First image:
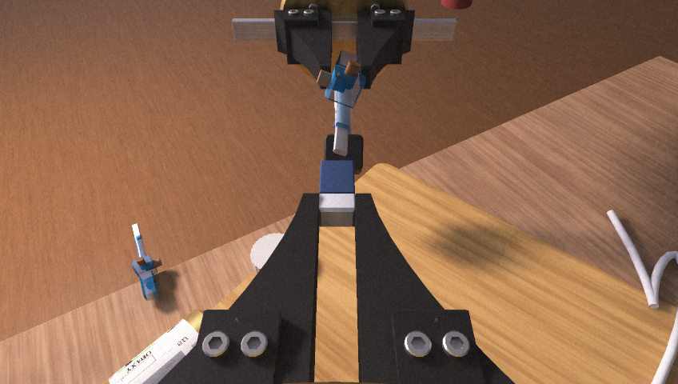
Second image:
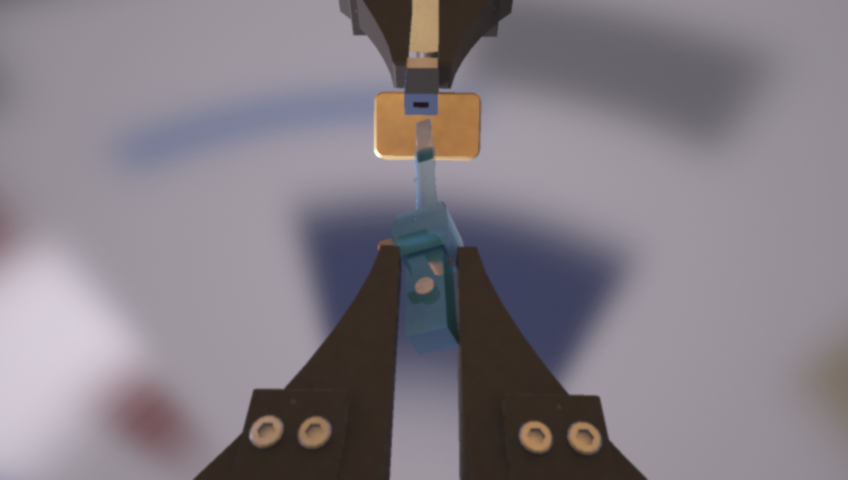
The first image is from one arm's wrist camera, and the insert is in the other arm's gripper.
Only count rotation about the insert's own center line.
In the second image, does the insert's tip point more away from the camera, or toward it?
away
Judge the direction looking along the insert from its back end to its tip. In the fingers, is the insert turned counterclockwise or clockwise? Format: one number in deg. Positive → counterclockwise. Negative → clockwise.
21
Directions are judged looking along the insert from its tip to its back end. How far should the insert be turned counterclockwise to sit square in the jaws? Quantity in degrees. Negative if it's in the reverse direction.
21
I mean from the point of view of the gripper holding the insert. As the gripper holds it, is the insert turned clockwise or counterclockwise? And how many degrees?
counterclockwise, 21°
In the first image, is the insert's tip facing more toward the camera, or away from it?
toward
